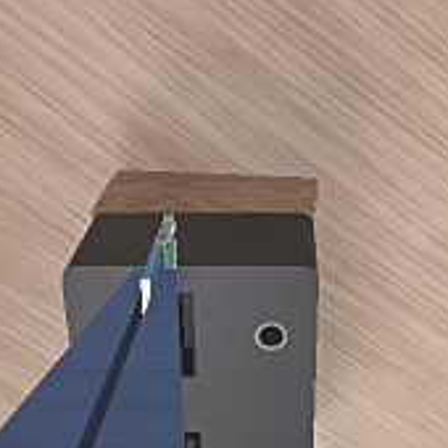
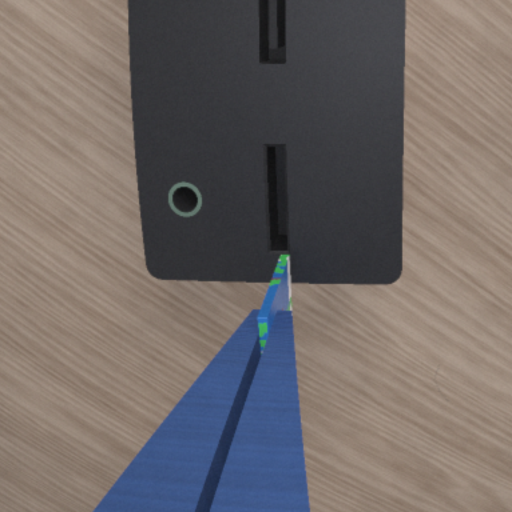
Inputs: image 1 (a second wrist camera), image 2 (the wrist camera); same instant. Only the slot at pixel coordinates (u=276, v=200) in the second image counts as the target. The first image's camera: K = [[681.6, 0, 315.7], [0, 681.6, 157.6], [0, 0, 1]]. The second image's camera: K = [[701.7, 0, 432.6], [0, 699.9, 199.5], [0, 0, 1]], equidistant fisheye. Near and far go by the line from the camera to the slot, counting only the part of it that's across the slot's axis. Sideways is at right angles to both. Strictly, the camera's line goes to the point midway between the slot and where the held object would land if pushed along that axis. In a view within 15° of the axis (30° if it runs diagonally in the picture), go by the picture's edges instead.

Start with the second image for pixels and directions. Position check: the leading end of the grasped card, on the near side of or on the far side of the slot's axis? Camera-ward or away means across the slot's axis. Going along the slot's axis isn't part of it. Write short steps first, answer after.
The second image: leading end at (287, 298), slot at (276, 200)
The first image: leading end at (171, 258), slot at (184, 336)
Let g be the gap along the axis, d the offset away from the second image's camera, and s the offset to the right in the second image
s ≈ 12.3 mm
In the second image it looks 19.7 mm out along the axis: 0.33 g + 0.94 d - 0.1 s = 19.7
In the first image it looks -18.1 mm out along the axis: 0.6 g - 0.78 d - 0.18 s = -18.1
Solving: g = 1.7 mm, d = 21.7 mm
=> Far side

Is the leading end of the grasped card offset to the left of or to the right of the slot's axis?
Right

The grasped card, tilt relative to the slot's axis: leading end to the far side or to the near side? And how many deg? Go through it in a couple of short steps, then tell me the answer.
If it were straight, the grasped card would be seen about 26° from end-on
It's seen about 29° from end-on
Its tail end leans 29 - 26 = 3° to the far side, so its leading end points to the near side
=> Near side, 3 degrees
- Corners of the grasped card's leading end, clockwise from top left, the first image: (165, 213), (174, 214), (177, 300), (169, 300)
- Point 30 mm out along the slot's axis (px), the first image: (166, 418)
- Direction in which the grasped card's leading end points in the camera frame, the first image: [-0.05, -0.33, 0.94]
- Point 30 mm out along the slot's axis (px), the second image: (251, 242)
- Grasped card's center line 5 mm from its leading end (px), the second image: (284, 307)
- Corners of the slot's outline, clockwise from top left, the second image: (265, 147), (283, 147), (287, 251), (270, 251)
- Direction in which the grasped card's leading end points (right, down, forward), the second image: [-0.05, -0.33, 0.94]
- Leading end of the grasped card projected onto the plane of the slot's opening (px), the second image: (288, 295)
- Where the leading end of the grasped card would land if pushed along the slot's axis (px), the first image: (172, 254)

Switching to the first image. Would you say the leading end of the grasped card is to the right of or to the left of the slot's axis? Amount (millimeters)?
Left, 8.0 mm

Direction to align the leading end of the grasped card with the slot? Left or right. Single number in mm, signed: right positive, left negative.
+8.0
